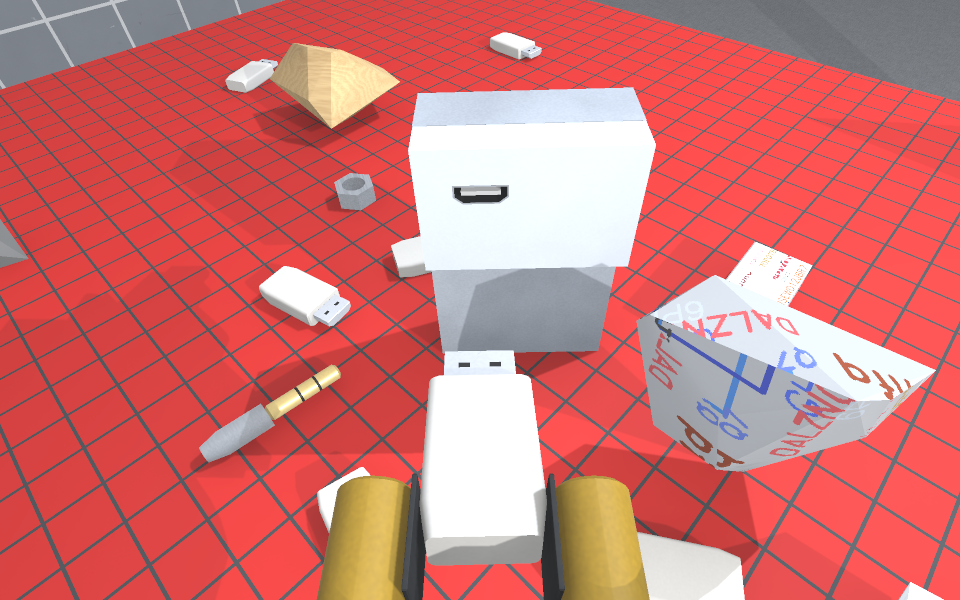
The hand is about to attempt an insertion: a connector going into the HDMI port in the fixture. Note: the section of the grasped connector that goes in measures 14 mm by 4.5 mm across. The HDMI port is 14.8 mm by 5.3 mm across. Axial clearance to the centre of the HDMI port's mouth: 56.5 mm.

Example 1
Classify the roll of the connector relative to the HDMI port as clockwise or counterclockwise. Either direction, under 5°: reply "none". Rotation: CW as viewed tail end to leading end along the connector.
none
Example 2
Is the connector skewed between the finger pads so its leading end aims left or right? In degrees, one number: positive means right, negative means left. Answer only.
-1
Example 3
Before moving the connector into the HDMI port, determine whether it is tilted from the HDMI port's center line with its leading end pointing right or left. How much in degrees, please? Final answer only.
Left, 1°
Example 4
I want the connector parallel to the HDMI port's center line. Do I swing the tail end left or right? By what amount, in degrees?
Left, 1°
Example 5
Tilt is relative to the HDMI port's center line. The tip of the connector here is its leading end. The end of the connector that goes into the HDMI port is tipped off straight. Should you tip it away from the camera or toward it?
toward
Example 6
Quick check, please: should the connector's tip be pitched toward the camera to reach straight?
Yes
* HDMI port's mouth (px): (480, 194)
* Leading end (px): (479, 358)
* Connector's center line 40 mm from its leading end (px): (484, 544)
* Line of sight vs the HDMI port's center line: 36°
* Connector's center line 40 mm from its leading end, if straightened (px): (478, 565)
